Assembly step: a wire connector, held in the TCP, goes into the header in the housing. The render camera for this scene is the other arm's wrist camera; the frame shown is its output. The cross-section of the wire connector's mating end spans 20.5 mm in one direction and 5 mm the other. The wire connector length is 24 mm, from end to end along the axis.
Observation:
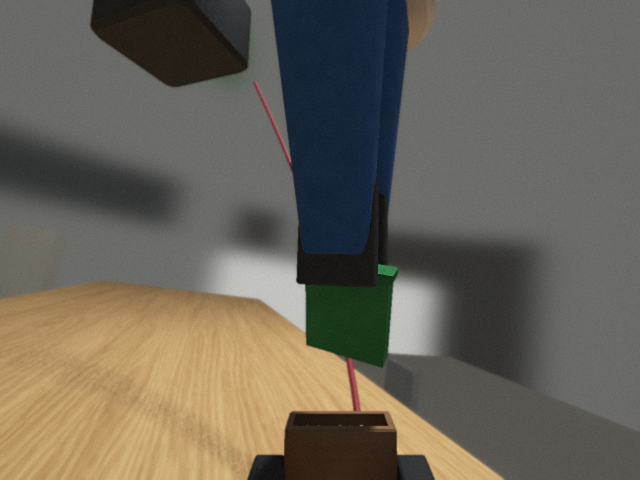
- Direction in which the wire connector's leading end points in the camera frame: [-0.01, 0.96, 0.27]
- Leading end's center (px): (345, 351)
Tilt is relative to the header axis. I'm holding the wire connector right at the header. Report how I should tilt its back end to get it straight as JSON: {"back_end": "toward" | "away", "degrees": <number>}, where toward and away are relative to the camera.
{"back_end": "away", "degrees": 22}
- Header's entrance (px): (340, 419)
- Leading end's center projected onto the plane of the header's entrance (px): (346, 407)
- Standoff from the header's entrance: 13.7 mm
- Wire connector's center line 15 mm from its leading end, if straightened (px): (345, 291)
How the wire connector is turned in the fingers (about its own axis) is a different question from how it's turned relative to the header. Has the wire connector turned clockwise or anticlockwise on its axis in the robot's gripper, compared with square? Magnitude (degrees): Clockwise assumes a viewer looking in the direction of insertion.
Clockwise, 4°
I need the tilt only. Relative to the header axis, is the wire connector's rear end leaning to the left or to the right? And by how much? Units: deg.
Right, 2°
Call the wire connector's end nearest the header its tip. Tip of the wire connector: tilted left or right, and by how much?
Left by 2°
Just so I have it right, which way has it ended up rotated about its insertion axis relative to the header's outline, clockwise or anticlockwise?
Clockwise
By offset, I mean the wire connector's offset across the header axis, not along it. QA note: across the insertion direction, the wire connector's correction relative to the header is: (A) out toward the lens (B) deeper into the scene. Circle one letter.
A
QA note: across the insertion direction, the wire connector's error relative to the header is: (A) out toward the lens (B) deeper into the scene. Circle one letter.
B
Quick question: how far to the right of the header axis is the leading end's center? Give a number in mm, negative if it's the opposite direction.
1.5
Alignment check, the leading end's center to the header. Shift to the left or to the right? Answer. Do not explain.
Left
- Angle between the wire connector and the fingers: 22°
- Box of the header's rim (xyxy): [292, 413, 388, 425]
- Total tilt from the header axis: 22°
